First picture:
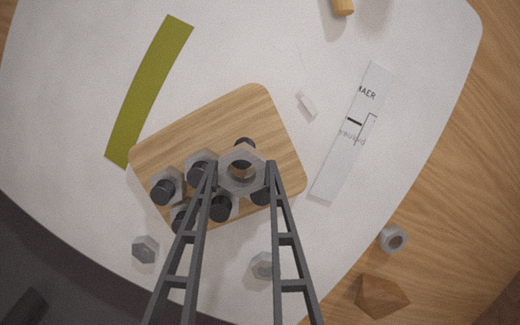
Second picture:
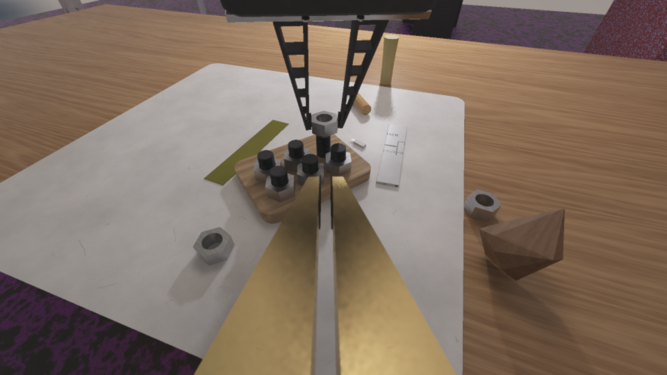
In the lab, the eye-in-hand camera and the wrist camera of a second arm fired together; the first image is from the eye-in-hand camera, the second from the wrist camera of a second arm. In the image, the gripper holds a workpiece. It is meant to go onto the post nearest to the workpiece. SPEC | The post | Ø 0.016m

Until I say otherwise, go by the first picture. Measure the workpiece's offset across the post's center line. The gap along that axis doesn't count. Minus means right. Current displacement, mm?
-1.9 mm

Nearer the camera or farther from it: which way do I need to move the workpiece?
Nearer the camera.
